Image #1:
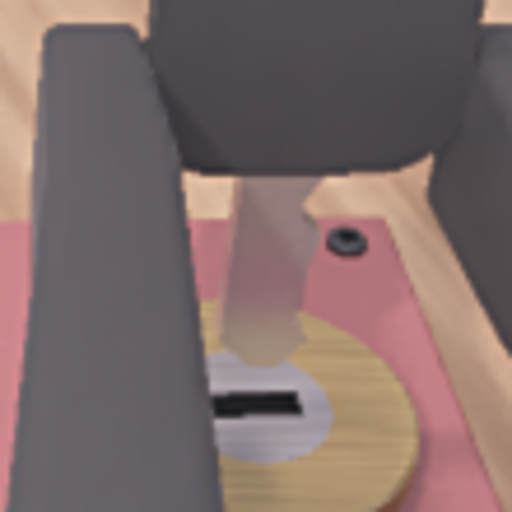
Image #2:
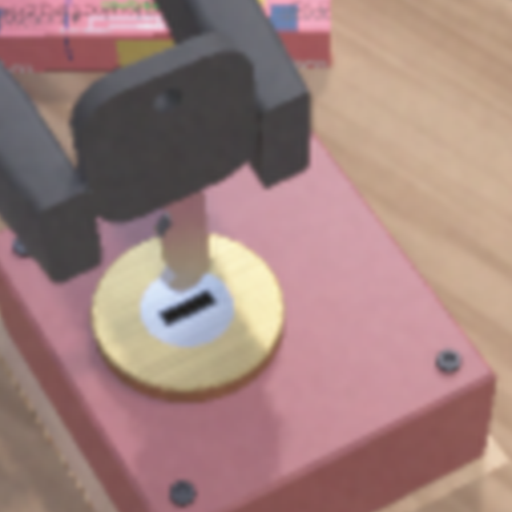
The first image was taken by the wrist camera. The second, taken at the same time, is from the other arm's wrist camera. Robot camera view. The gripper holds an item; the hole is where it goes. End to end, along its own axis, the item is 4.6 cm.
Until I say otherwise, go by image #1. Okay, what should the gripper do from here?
It's lined up and straight, so push it straight in.
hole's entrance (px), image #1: [251, 405]
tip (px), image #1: [258, 357]
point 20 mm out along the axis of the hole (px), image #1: [279, 231]
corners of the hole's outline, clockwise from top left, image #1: [197, 392], [296, 391], [304, 417], [204, 418]
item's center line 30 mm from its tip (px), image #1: [303, 77]
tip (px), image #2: [184, 284]
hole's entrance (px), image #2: [187, 308]
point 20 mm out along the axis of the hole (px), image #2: [177, 225]
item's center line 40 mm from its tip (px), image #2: [163, 99]
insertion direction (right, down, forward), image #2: [-0.04, 0.46, 0.89]
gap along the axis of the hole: 5.8 mm
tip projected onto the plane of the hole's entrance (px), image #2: [187, 307]
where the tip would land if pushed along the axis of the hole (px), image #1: [250, 405]
